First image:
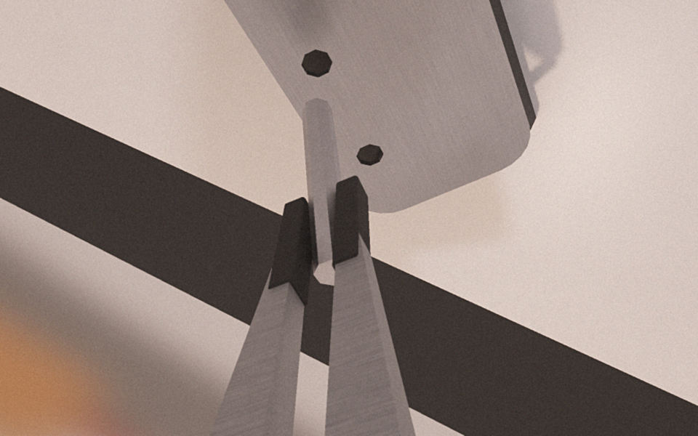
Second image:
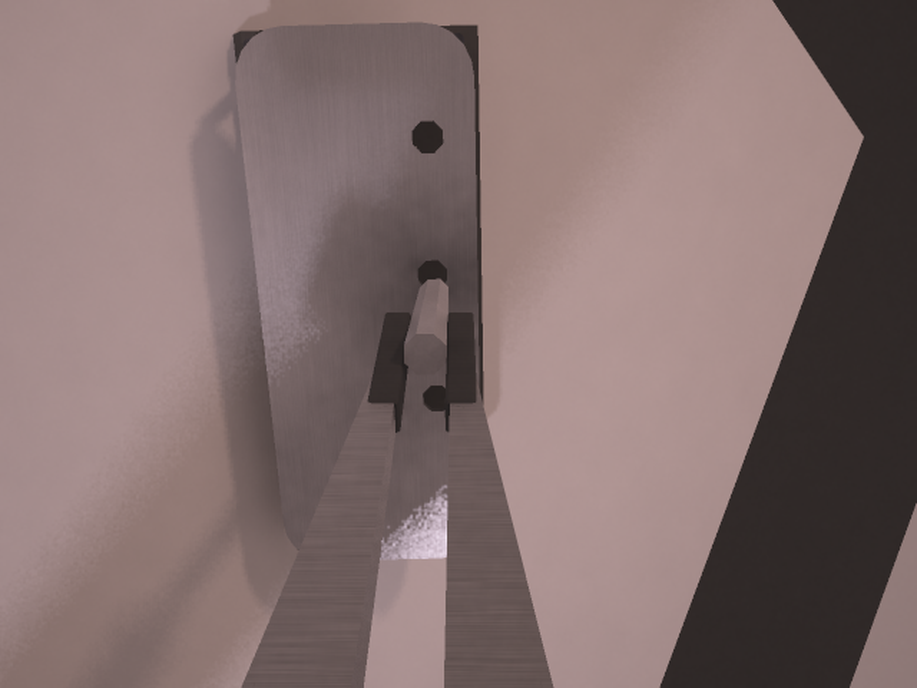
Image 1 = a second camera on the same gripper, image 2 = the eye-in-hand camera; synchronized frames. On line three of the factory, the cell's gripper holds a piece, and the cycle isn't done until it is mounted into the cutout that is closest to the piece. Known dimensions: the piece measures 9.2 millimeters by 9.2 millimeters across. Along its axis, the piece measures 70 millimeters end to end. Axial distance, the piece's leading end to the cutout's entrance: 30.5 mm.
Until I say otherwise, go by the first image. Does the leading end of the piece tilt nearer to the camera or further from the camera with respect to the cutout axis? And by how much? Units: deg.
1° nearer
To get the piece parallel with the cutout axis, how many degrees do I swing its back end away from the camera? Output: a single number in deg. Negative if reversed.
-1
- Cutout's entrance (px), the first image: (316, 63)
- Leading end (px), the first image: (316, 110)
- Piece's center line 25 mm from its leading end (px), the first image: (321, 158)
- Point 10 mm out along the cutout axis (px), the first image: (318, 77)
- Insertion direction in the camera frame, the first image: [-0.10, -0.68, 0.72]
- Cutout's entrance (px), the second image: (432, 275)
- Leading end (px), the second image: (434, 293)
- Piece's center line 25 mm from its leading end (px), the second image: (431, 310)
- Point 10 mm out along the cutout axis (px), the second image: (431, 280)
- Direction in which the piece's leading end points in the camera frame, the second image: [-0.01, -0.26, 0.96]
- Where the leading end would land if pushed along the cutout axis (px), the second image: (437, 276)
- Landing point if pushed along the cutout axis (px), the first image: (312, 64)
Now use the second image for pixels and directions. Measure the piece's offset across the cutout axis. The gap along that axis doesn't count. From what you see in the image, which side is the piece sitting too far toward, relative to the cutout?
The right
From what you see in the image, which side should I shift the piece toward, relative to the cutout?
The left
